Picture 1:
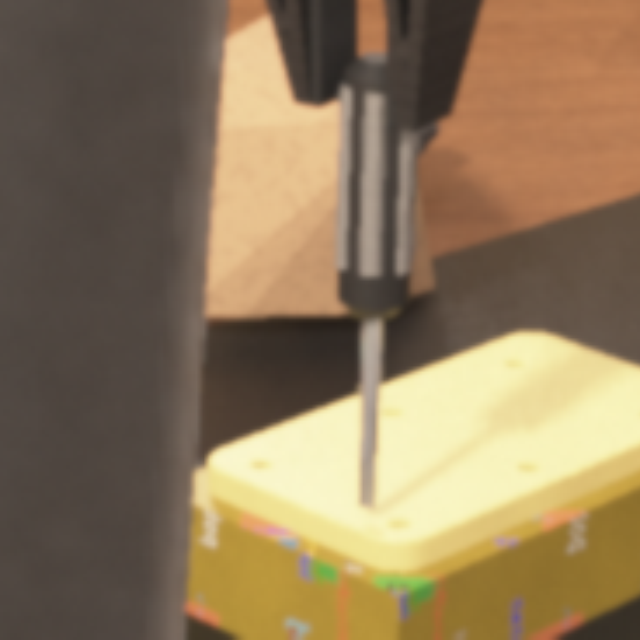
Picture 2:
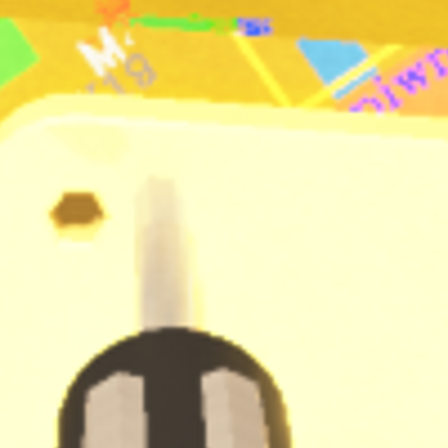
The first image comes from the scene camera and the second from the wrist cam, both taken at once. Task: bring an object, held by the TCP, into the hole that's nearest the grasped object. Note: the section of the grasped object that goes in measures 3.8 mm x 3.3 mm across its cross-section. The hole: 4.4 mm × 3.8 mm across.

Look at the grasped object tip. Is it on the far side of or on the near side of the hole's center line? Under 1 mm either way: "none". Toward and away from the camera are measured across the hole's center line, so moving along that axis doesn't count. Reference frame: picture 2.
near side

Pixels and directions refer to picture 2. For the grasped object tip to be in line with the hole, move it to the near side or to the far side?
far side

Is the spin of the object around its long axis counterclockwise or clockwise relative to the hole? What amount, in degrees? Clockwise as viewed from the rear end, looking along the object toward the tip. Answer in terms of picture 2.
1° clockwise

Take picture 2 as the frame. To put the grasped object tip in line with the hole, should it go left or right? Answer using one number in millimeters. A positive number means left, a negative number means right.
6

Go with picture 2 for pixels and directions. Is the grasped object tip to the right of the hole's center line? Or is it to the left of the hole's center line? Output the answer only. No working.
right

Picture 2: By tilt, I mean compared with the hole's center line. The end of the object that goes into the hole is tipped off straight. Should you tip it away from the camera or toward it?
away

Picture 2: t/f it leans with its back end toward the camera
false
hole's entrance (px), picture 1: (398,523)
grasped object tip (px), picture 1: (366,505)
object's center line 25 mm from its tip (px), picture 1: (370,383)
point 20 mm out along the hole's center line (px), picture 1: (400,426)
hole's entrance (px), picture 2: (77,218)
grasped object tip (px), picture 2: (159,196)
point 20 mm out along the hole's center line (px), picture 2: (75,311)
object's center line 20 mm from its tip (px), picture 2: (165,298)
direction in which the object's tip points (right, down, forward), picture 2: [-0.01, -0.42, 0.91]
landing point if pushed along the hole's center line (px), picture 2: (158,185)
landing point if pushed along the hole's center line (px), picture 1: (366,518)

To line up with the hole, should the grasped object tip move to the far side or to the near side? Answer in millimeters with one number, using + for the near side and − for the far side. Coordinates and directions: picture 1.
2

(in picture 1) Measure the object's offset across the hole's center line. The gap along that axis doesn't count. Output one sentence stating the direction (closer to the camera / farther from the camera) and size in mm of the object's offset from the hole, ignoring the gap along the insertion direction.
The object is 2 mm farther from the camera.
